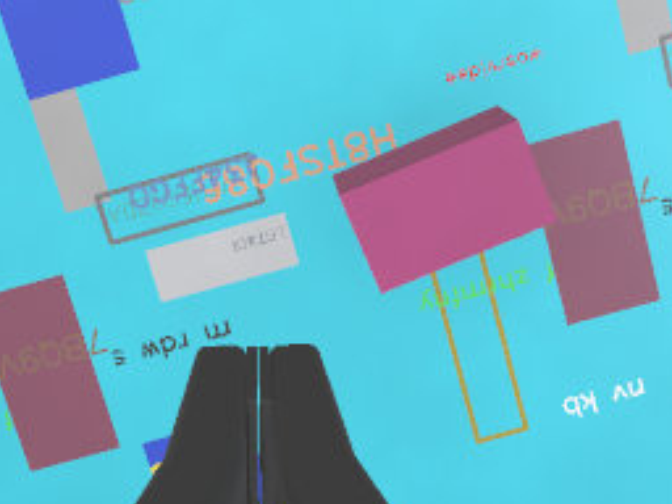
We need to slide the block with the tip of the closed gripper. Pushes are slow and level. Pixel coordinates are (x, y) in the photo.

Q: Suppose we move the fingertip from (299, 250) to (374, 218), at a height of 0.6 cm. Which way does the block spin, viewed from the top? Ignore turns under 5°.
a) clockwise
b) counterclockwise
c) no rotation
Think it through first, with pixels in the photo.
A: In the photo, it goes mostly right.
The center of mass is at (440, 197). Projected to the push's height, it's at (437, 191).
The push's line passes through the center of mass.
Pushing right, through the center of mass, slides it with almost no turn.
Answer: c
